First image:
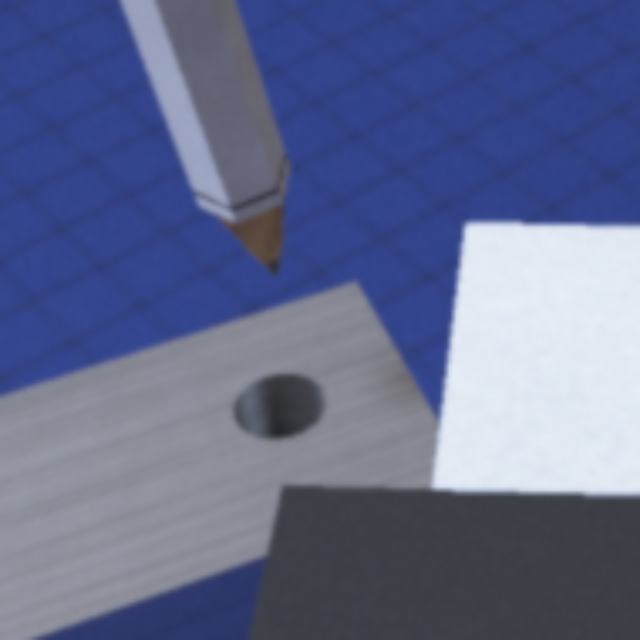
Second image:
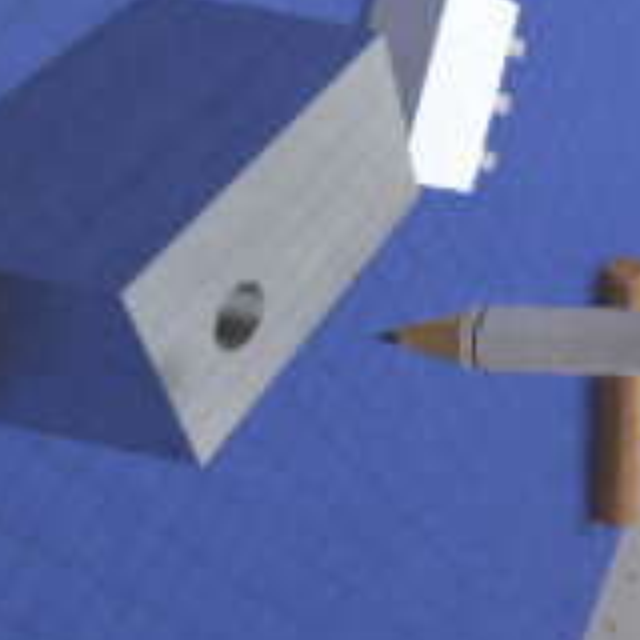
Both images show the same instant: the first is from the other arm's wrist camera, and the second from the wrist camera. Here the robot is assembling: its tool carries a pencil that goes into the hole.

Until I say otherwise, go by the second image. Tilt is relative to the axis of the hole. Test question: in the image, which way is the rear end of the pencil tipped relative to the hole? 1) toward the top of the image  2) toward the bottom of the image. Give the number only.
1
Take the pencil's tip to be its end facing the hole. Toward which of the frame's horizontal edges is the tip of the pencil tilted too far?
Toward the bottom edge
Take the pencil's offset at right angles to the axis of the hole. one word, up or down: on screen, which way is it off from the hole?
up
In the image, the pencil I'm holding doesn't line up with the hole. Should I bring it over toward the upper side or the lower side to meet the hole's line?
lower
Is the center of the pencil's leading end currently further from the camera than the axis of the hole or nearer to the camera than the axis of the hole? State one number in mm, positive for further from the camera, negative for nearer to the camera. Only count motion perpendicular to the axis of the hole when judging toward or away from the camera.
-3.2
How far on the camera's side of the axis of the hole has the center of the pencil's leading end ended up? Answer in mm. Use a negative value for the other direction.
3.2
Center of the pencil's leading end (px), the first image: (275, 272)
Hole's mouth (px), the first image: (280, 406)
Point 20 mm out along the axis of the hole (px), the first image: (246, 232)
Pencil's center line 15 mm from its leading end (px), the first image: (230, 147)
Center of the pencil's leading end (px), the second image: (378, 336)
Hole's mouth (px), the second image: (240, 316)
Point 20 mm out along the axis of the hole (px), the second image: (408, 350)
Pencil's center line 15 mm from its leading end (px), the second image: (512, 339)
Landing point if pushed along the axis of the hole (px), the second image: (226, 305)
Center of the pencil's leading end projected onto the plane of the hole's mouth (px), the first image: (303, 424)
